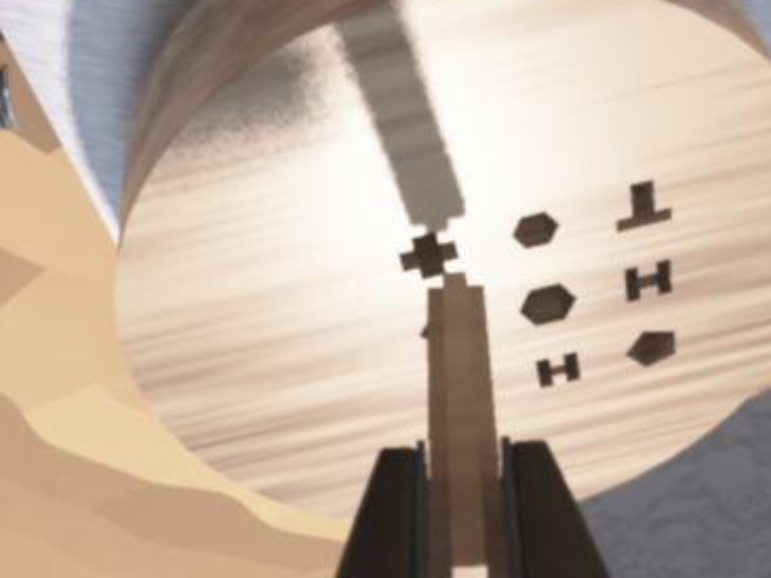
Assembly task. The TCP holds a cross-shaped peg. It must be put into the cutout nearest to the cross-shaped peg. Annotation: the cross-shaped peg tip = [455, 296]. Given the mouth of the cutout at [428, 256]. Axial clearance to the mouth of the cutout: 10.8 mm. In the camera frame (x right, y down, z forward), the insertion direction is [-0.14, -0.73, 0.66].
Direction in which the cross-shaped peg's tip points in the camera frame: [-0.02, -0.62, 0.78]
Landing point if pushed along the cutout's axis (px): [445, 251]
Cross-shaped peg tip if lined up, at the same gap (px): [438, 300]
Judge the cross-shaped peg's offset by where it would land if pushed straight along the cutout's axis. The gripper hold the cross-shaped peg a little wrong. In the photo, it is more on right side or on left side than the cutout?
Right side
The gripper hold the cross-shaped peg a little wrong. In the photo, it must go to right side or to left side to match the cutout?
Left side
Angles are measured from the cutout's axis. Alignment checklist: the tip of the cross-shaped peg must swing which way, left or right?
left
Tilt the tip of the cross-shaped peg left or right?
Left
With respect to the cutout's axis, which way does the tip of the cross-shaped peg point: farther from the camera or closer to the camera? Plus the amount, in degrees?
11° farther
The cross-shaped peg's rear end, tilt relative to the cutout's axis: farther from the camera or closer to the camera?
Closer
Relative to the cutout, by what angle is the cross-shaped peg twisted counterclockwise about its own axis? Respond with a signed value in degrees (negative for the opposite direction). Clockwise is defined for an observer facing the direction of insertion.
-9
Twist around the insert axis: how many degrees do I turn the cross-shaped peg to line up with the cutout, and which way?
9°, counterclockwise
